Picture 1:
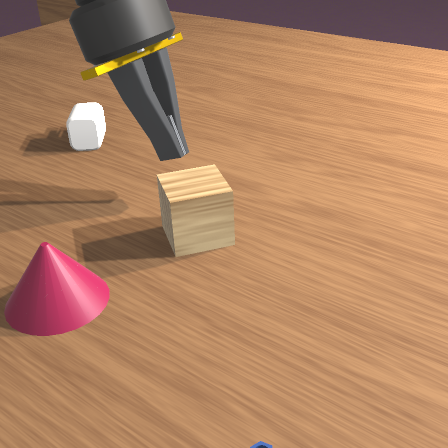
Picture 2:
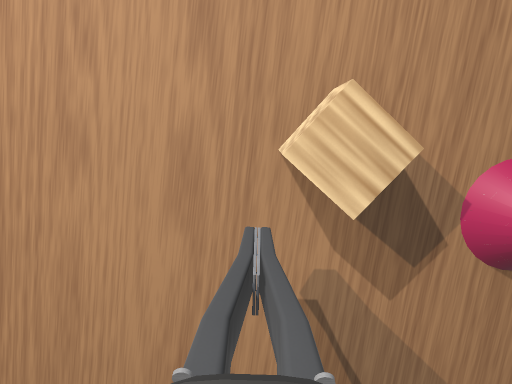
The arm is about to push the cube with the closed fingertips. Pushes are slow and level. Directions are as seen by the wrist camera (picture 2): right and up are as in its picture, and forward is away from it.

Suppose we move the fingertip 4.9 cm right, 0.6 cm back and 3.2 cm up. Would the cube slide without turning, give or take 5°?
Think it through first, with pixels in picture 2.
The push goes from [257, 246] to [369, 174].
In picture 2, it goes mostly right.
The center of mass is at [342, 148]. Projected to the push's height, it's at [349, 150].
The push's line passes below the center of mass.
Pushing right, below the center of mass, turns it counterclockwise.
Answer: No.
